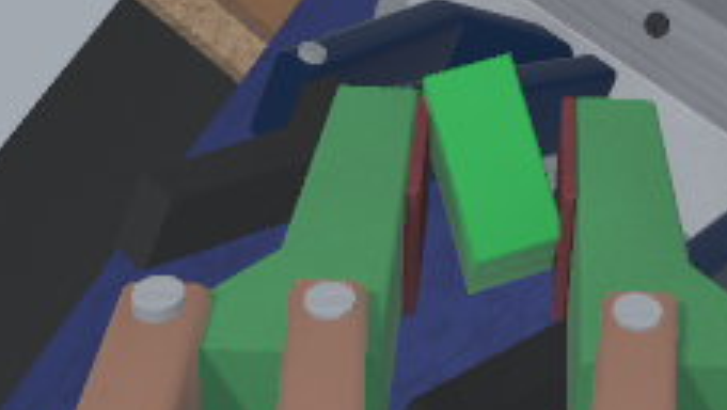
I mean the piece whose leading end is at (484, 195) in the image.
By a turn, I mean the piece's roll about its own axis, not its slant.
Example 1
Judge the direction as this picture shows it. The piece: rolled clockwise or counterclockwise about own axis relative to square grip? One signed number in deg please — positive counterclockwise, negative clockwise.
20
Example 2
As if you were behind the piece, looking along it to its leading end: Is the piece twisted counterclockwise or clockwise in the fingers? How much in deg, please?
counterclockwise, 20°
